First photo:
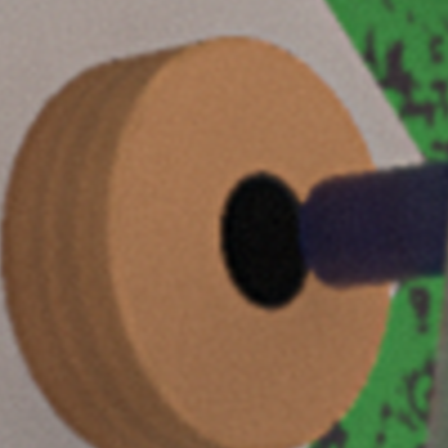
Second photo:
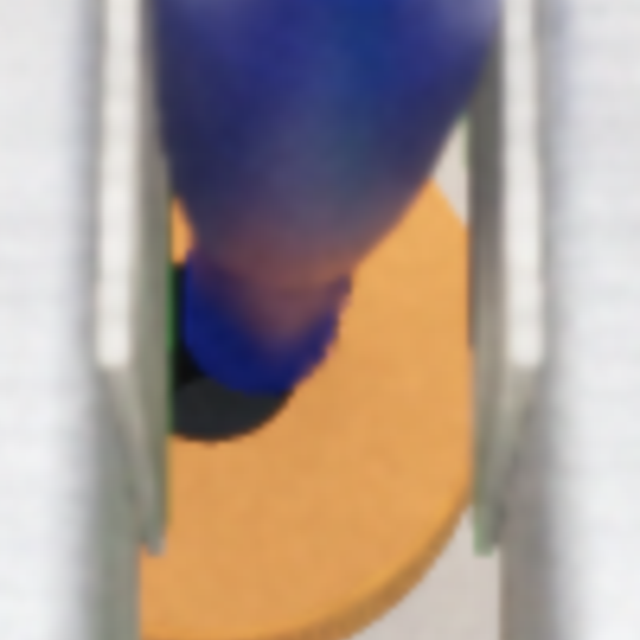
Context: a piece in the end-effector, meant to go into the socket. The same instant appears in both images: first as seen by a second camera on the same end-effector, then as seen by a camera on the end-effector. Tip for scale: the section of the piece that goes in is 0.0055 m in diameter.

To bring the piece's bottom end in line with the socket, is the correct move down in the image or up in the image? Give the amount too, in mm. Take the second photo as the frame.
Down, 0.5 mm

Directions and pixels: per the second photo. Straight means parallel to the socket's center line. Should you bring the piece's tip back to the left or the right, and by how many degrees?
The right, 4°

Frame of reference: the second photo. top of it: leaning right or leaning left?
right

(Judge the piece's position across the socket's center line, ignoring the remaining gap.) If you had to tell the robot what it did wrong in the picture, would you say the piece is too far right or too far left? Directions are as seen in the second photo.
I'd say it's too far right.

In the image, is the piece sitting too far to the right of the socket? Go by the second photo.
Yes
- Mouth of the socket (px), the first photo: (267, 240)
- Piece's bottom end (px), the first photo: (332, 233)
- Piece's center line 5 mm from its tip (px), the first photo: (420, 221)
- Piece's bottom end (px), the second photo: (260, 316)
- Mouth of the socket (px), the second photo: (209, 347)
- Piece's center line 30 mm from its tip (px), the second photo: (318, 23)
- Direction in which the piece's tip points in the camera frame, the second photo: [-0.07, 0.41, 0.91]
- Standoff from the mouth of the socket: 2.4 mm
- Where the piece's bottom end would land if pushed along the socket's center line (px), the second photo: (261, 334)
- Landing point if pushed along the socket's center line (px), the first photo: (292, 240)

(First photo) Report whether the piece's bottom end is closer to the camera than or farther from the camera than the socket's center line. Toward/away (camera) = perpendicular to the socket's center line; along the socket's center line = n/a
Farther

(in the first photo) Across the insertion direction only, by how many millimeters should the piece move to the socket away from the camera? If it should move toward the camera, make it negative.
-1.8 mm
